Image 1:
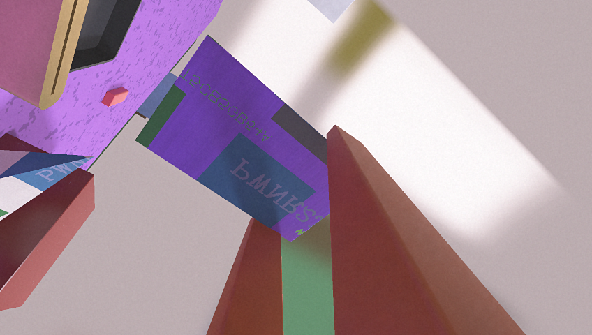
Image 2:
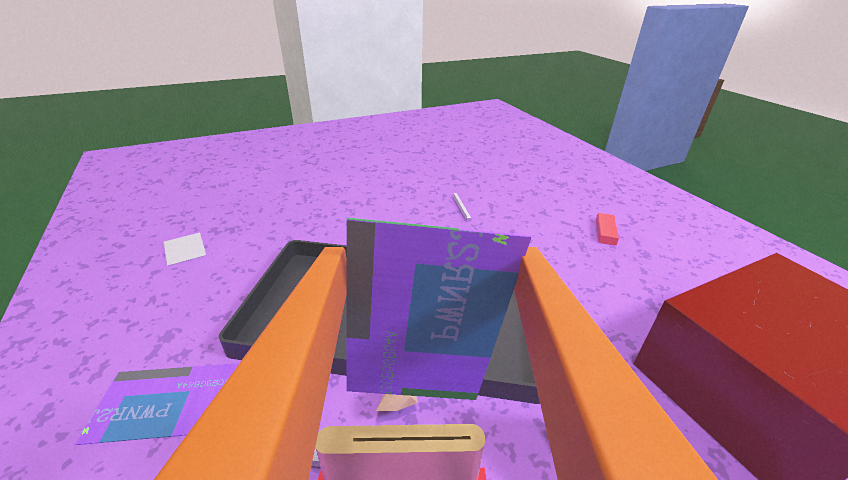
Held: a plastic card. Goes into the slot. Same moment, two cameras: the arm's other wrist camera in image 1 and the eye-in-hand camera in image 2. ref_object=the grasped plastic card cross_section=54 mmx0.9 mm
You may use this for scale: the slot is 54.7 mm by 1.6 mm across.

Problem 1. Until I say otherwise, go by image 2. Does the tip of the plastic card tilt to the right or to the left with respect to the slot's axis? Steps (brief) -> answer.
Tip at (412, 395)
50 mm back along its center line: (426, 312)
If it were straight, that would be at (412, 308)
The difference has a component of 13.6 px to the right
At about 2.91 px/mm, that's 13.6 / 2.91 = 4.7 mm
Its tail end leans asin(4.7 / 50) = 5° that way, so its tip points to the left
So: Left
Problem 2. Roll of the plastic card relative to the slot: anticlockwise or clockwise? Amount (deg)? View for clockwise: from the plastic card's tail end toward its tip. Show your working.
Across its tip, its midline runs from (350, 390) to (472, 399)
Matched to the slot, that would run from (349, 392) to (472, 397)
So it's rolled about 2° clockwise
So: Clockwise, 2°
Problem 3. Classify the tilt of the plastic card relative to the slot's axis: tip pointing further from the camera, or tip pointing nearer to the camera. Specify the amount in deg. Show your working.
Tip at (412, 395)
50 mm back along its center line: (426, 312)
If it were straight, that would be at (412, 308)
The difference has a component of 3.3 px nearer to the camera
At about 2.09 px/mm, that's 3.3 / 2.09 = 1.6 mm
Its tail end leans asin(1.6 / 50) = 2° that way, so its tip points further from the camera
So: Further, 2°
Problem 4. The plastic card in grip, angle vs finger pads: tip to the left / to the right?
Left
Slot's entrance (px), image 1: (68, 31)
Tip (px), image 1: (167, 92)
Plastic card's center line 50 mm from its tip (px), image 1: (271, 170)
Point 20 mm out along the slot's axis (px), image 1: (129, 69)
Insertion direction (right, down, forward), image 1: [-0.79, -0.50, -0.35]
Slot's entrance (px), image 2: (412, 438)
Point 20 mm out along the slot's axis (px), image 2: (412, 414)
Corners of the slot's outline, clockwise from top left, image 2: (354, 438), (468, 436), (469, 439), (354, 441)
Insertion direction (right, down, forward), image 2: [-0.02, 0.81, 0.58]
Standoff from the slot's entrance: 34.2 mm
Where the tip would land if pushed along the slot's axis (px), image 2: (411, 438)
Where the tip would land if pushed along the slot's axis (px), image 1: (68, 30)
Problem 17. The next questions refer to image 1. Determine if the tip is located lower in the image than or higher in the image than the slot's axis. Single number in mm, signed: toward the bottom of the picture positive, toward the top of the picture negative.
-0.1
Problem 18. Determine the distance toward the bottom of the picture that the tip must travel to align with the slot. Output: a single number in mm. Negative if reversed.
0.1
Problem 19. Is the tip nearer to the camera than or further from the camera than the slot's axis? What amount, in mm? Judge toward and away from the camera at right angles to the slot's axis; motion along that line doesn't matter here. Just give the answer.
Nearer, 0.1 mm
